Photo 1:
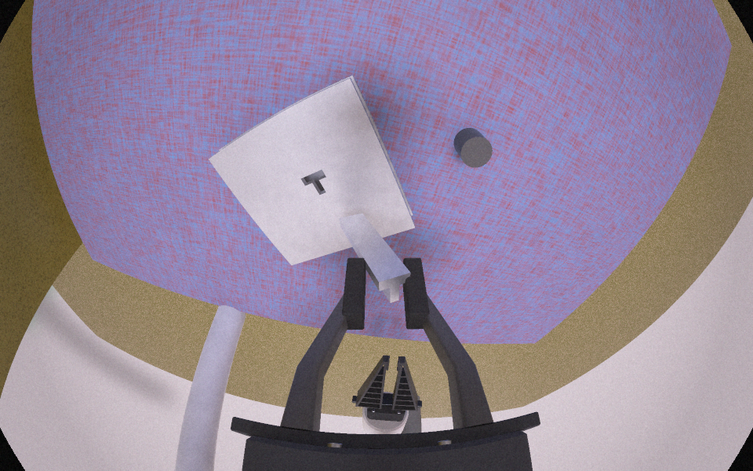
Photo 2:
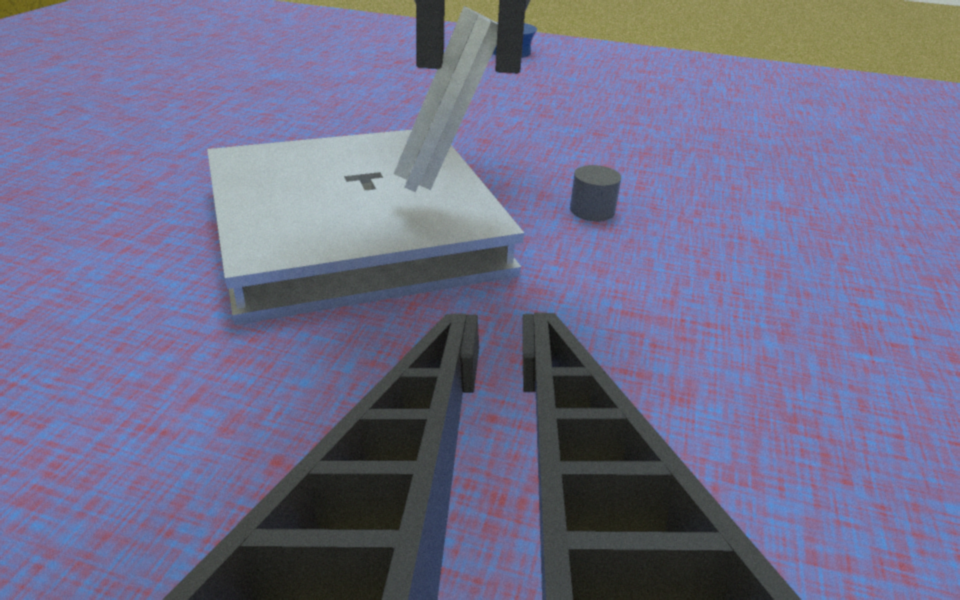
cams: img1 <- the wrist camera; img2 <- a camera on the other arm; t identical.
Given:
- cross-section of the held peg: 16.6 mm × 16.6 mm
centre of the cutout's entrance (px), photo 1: (317, 184)
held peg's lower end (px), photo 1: (351, 226)
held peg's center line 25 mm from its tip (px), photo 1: (363, 244)
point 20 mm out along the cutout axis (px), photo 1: (311, 200)
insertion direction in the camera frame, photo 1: [0.00, -0.65, 0.76]
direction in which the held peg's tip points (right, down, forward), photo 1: [-0.38, -0.48, 0.79]
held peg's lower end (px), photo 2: (411, 183)
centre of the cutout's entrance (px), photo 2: (366, 181)
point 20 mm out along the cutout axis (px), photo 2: (364, 139)
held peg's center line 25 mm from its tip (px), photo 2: (436, 128)
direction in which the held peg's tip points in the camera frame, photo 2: [-0.42, 0.81, 0.40]
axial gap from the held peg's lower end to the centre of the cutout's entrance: 13.1 mm
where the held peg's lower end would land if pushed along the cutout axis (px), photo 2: (412, 212)
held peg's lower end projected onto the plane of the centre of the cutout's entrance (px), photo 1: (353, 215)
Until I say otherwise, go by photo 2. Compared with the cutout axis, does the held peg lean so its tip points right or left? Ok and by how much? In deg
24° left
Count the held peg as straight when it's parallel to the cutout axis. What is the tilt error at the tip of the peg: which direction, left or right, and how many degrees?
Left, 24°
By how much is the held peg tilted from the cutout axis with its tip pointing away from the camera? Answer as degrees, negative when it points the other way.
-6
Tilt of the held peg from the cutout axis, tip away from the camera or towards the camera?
towards
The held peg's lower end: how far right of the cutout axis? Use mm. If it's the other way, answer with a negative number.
19.2
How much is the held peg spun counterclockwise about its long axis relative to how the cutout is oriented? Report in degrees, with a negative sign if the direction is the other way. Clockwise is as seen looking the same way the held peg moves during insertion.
-22
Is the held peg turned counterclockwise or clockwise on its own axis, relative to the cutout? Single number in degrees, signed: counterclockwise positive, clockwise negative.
-22
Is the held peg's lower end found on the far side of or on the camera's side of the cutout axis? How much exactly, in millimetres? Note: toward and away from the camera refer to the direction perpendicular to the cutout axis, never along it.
29.9 mm to the camera's side
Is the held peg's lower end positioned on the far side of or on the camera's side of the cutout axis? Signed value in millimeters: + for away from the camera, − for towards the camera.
-29.9
